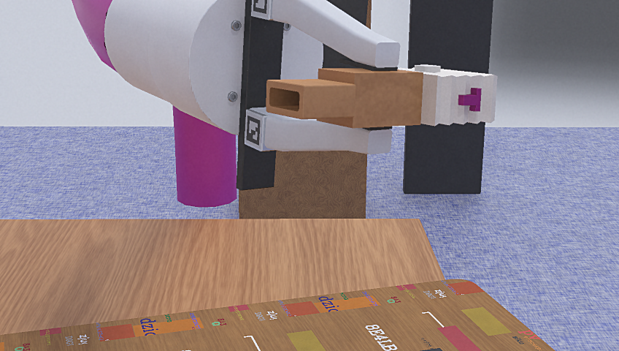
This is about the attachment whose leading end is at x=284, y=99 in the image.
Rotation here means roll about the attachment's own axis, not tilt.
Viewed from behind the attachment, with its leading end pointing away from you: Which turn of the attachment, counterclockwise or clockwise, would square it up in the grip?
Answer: counterclockwise
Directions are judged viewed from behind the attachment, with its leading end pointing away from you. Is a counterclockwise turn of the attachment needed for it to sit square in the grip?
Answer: yes
